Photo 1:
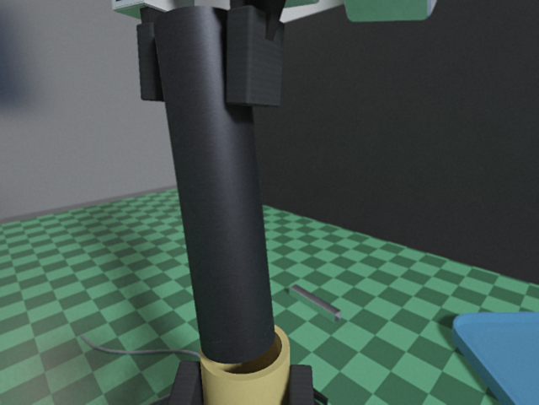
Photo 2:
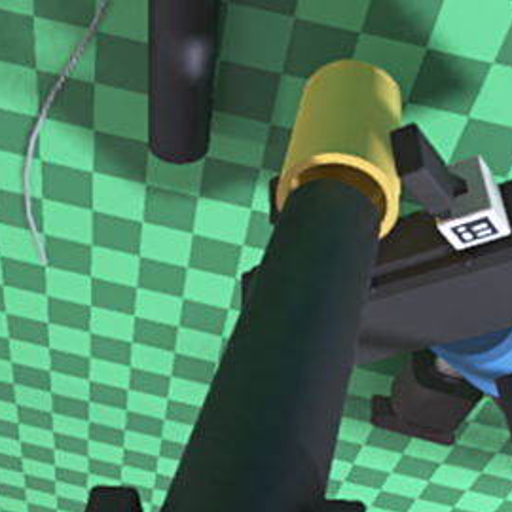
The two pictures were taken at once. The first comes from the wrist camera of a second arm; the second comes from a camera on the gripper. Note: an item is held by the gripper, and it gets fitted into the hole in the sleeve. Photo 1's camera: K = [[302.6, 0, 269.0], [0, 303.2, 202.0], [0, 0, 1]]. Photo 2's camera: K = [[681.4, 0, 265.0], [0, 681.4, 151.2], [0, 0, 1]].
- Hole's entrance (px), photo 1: [245, 345]
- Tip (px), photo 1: [238, 338]
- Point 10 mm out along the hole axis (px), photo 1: [244, 322]
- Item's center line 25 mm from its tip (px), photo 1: [230, 275]
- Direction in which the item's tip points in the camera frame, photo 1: [0.09, 0.98, 0.17]
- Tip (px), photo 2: [331, 220]
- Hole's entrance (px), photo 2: [336, 203]
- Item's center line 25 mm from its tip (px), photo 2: [311, 283]
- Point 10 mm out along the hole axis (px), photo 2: [333, 227]
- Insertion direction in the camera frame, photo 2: [0.18, -0.56, 0.81]
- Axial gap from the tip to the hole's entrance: 0.44 cm
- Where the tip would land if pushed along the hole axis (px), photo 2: [332, 210]
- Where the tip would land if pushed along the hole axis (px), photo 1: [239, 348]

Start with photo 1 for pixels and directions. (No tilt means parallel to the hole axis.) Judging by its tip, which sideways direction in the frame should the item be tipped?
Left

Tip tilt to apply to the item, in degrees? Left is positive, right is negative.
+4°

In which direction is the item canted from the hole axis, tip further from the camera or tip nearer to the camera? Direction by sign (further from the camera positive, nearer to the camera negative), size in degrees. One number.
-4

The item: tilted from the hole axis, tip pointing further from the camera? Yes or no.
No

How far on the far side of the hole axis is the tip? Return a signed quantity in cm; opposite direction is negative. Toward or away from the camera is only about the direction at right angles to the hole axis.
-0.11
